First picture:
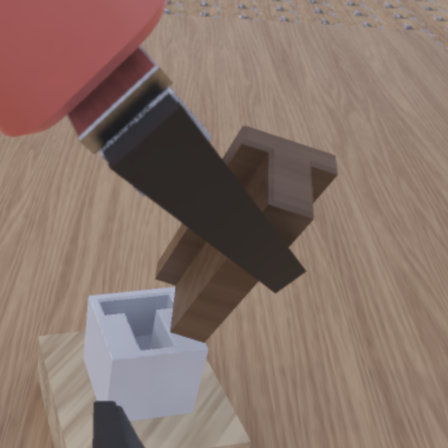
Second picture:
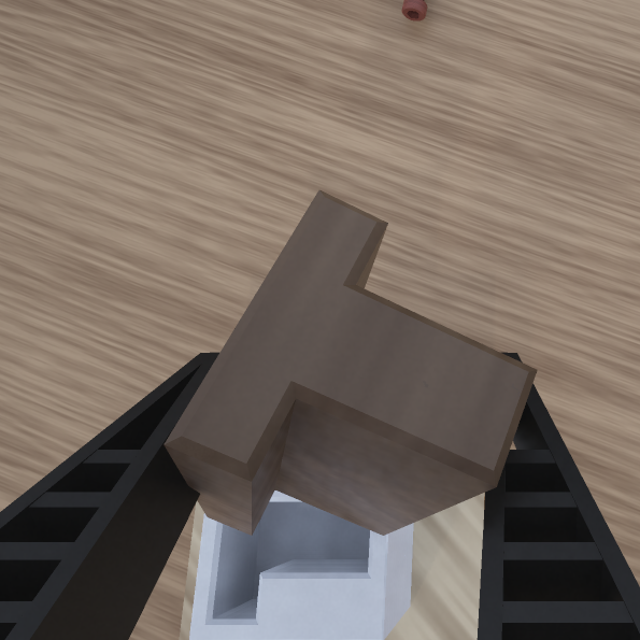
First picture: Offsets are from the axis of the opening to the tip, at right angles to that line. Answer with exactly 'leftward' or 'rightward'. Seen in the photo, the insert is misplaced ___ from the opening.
rightward

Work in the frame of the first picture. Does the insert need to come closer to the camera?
No.

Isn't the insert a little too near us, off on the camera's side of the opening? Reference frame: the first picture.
Yes

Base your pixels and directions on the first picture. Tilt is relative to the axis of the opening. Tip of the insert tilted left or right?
Left

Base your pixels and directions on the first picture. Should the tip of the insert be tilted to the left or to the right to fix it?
The tip should be tilted to the right.

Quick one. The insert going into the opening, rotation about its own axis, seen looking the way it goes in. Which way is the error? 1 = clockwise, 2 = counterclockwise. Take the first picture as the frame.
1

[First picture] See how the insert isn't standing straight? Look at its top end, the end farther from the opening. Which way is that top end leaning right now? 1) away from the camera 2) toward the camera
2

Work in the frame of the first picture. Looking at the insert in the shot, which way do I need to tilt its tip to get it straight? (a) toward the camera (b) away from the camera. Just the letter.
a
